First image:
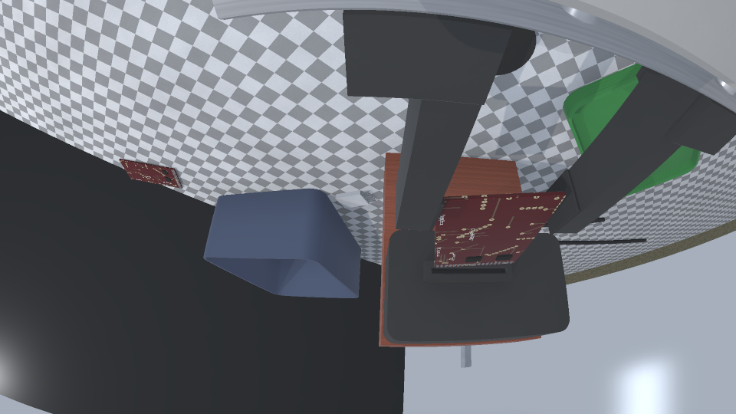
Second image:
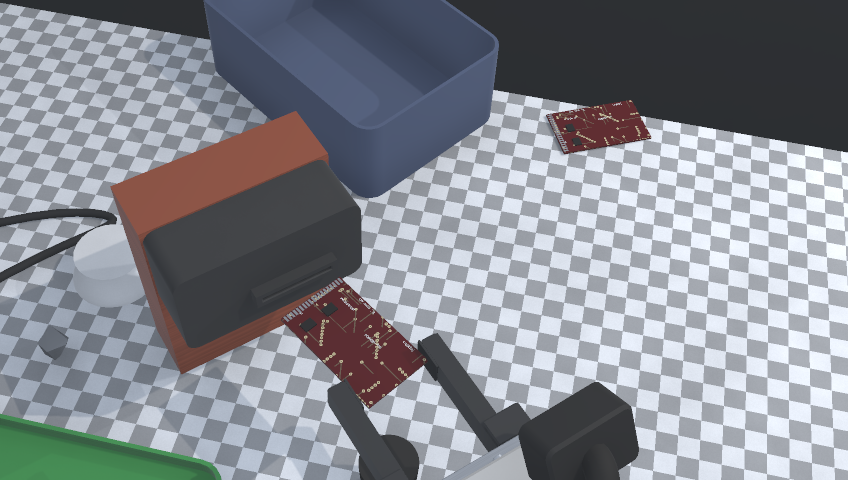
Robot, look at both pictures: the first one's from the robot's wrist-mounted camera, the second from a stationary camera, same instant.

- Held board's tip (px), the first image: [474, 264]
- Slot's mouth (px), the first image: [470, 270]
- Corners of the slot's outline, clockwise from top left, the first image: [432, 267], [505, 267], [506, 272], [432, 272]
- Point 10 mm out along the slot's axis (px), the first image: [476, 264]
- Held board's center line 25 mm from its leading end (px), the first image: [482, 247]
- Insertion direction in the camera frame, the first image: [0.00, 0.45, 0.89]
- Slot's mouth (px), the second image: [297, 283]
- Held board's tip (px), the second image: [310, 298]
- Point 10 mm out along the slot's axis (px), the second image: [306, 297]
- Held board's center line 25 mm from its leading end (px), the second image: [341, 328]
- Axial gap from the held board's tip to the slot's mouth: 11.3 mm
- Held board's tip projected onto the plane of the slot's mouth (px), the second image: [300, 282]
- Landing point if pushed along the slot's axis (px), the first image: [468, 270]
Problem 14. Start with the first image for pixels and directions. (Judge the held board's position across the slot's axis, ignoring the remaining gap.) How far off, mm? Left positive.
1.4 mm
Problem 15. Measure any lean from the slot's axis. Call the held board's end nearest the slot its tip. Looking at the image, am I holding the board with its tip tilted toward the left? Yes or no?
No
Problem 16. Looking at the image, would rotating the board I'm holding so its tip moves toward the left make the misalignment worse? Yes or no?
No
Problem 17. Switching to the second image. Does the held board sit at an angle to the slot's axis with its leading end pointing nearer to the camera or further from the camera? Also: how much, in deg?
3° nearer
